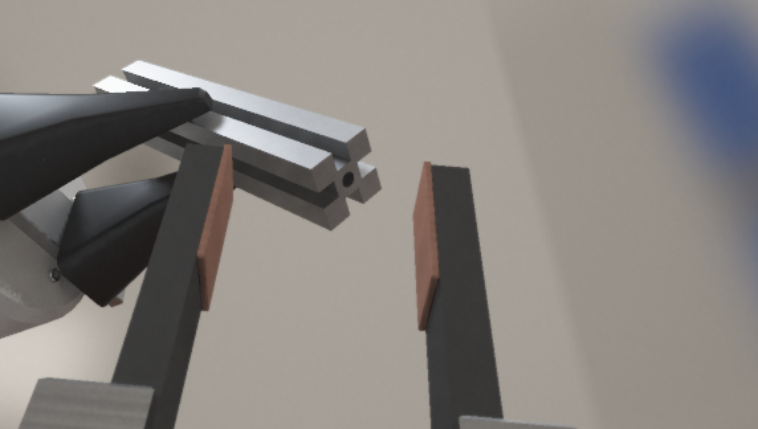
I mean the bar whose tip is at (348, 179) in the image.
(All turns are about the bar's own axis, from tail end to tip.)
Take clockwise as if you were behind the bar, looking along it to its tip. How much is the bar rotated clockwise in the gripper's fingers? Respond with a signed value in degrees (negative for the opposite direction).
-15.0

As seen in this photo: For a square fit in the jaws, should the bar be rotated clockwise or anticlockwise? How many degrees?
anticlockwise, 15.0°

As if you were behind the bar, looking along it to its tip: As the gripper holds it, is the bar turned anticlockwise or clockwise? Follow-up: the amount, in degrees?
anticlockwise, 15.0°
